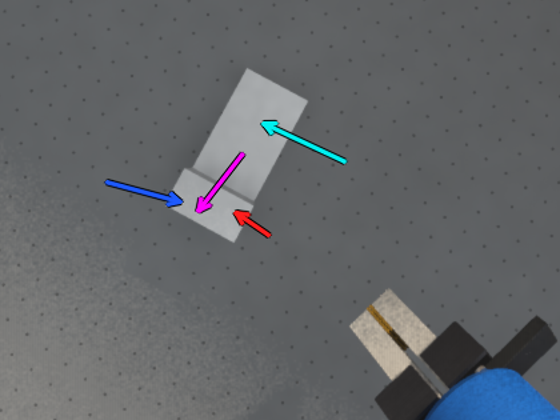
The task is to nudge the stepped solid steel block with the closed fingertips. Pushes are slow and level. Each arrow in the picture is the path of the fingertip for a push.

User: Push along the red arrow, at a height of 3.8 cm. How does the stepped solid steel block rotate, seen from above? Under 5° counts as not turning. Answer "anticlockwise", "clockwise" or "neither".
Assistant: clockwise
